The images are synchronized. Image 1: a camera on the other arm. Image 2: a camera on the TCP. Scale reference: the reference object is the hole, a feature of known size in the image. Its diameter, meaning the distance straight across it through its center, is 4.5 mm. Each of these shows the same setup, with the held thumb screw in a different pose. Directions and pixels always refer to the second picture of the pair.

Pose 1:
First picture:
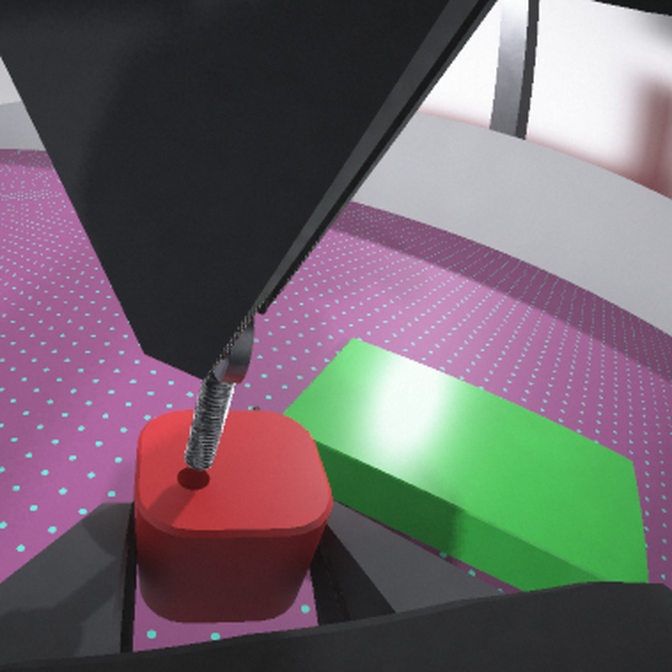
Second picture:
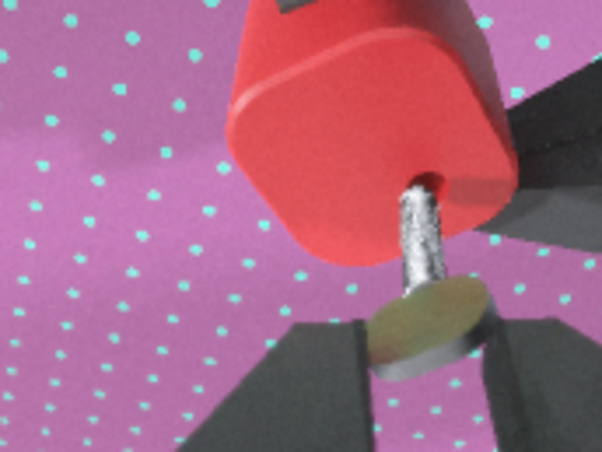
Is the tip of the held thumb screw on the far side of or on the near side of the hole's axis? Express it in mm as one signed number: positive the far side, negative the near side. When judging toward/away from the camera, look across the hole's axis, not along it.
-0.2
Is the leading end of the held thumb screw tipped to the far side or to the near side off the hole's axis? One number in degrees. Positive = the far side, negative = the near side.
8
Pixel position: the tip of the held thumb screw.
x=418, y=202

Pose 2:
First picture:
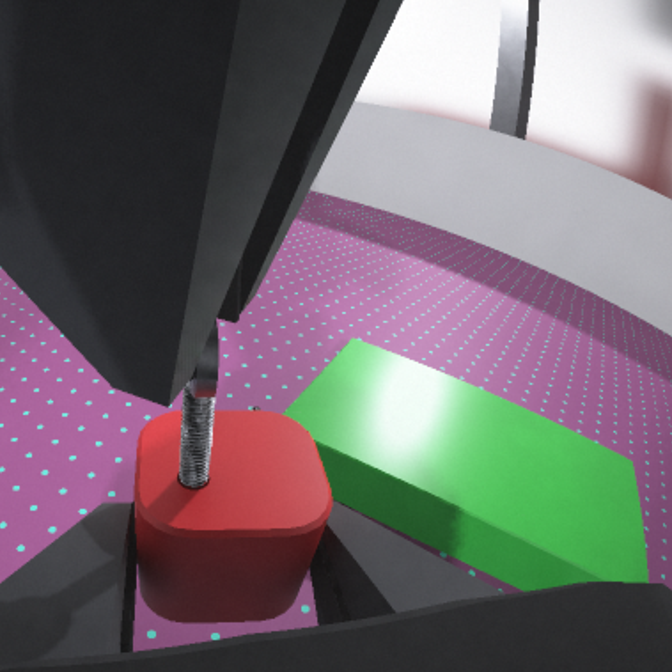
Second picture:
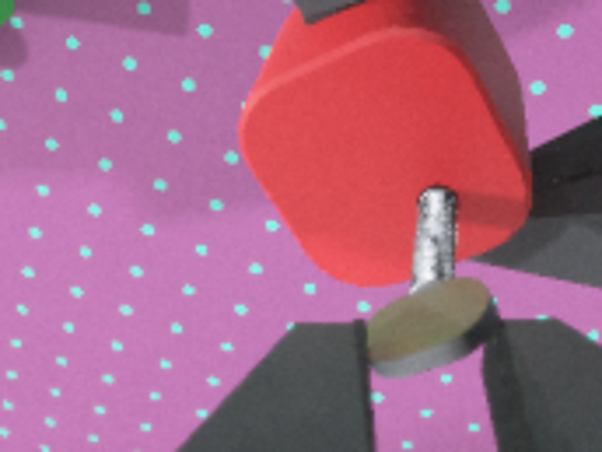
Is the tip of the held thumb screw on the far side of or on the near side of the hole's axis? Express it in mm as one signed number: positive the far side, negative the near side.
0.0
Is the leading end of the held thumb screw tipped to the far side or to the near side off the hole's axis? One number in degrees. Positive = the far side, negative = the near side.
0
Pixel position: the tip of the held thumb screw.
x=438, y=204

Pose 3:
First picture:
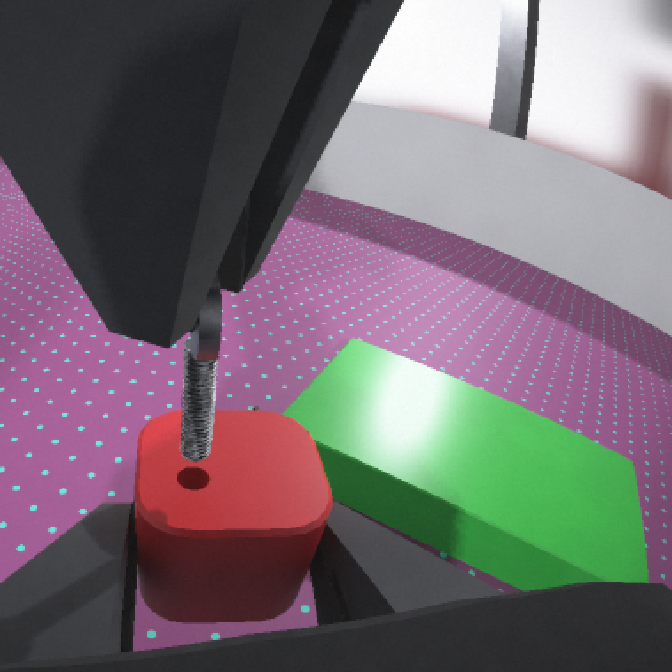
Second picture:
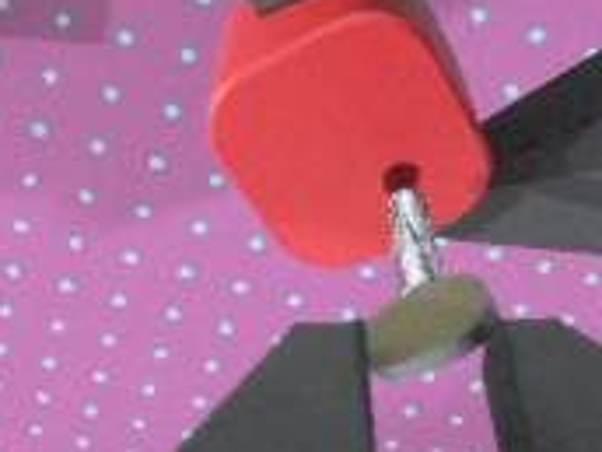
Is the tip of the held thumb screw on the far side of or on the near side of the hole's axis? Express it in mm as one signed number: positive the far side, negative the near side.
0.0
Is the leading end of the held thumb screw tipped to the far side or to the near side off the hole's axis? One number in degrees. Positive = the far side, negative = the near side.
0
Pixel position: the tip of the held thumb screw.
x=407, y=204

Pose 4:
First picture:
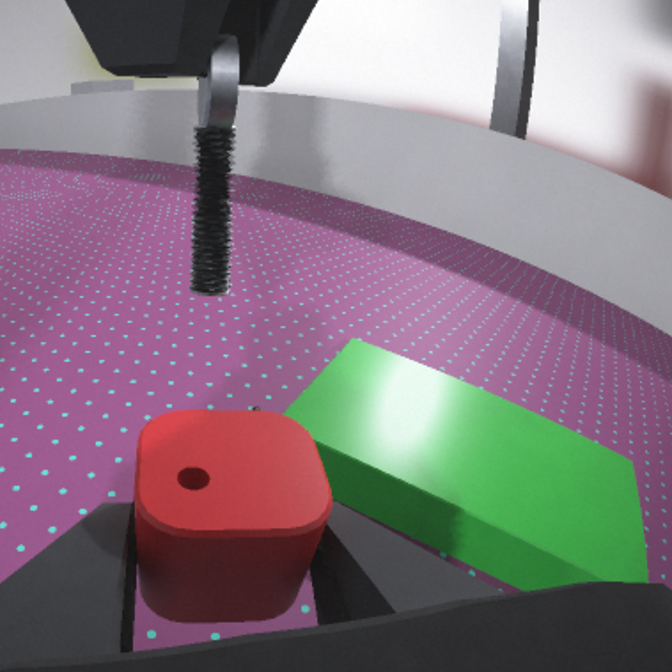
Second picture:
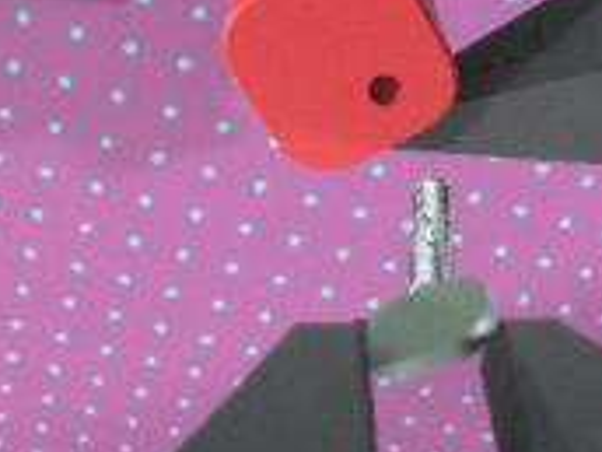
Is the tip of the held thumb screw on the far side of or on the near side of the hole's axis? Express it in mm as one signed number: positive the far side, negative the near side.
-1.1
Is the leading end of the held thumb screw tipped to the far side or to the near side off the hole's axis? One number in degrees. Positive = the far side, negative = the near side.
-3
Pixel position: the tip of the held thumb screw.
x=433, y=193

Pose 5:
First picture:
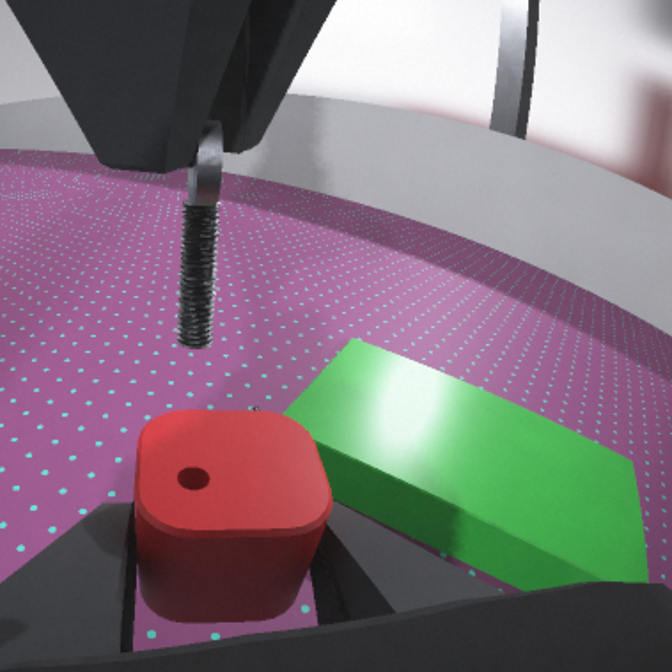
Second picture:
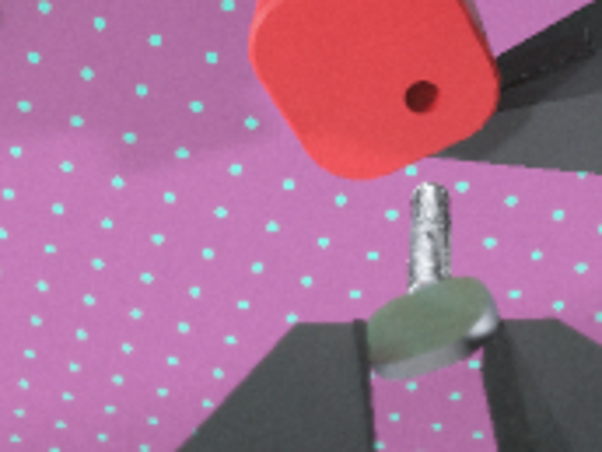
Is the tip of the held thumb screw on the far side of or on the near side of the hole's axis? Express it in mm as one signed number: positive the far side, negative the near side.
1.0
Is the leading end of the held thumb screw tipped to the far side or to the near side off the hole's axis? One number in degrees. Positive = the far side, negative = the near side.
-1
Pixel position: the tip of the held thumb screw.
x=431, y=197
